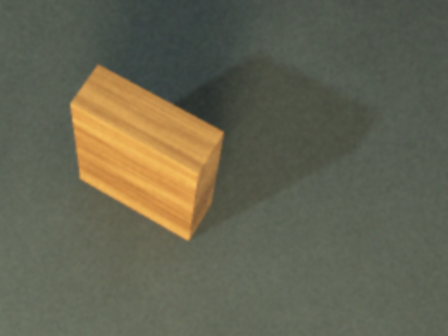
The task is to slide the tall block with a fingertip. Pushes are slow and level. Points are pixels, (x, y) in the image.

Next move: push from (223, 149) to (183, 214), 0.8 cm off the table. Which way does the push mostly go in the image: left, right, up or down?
down

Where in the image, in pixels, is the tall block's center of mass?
(146, 157)

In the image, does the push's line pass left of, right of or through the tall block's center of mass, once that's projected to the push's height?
Right of it

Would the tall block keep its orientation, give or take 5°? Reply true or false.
false
